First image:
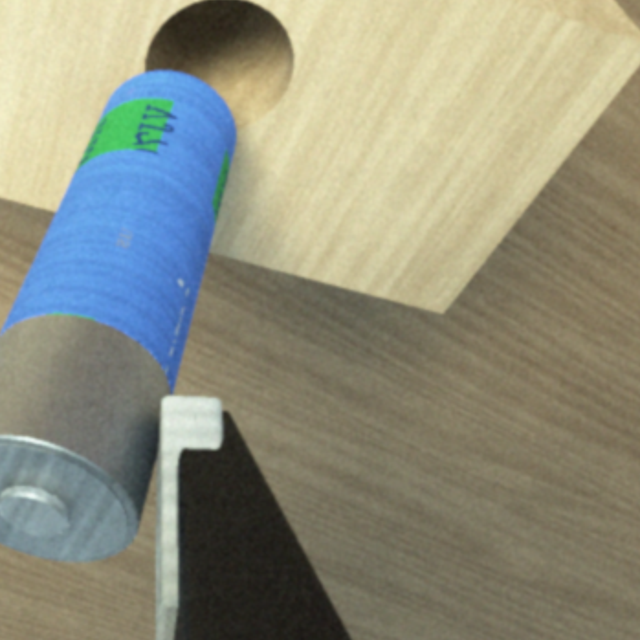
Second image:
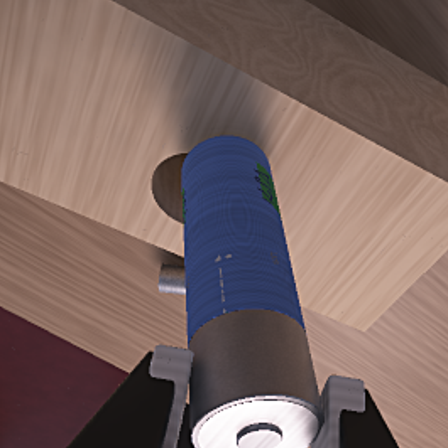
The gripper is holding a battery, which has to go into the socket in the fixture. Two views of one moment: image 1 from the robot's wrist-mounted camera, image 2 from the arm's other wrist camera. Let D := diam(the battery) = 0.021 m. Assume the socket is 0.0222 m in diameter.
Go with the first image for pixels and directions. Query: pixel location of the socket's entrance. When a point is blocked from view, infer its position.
(218, 69)

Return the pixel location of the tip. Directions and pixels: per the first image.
(168, 131)

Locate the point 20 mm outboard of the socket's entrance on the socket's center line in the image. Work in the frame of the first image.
(225, 142)

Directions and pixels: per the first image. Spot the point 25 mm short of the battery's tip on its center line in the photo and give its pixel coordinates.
(133, 230)

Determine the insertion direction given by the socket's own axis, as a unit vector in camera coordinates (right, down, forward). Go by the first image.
[0.05, -0.69, 0.72]

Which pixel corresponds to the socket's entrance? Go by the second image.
(195, 192)

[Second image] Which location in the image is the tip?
(226, 174)

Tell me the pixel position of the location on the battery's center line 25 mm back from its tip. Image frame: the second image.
(235, 244)

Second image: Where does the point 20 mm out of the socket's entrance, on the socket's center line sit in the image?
(181, 243)

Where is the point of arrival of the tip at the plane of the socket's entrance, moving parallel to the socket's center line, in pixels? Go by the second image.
(227, 167)

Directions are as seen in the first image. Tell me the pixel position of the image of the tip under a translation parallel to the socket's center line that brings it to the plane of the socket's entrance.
(168, 121)

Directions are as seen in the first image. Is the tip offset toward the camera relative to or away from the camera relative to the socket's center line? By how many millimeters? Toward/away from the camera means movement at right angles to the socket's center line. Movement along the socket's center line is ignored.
away, 8.2 mm

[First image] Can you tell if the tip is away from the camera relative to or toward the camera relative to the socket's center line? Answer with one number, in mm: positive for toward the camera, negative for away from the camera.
-8.2

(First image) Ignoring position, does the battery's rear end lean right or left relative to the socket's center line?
left

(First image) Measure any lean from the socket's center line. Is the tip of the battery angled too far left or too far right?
Too far right

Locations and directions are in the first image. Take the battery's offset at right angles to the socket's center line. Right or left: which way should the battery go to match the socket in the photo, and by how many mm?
Right, 8.0 mm

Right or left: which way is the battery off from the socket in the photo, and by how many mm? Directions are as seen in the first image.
Left, 8.0 mm
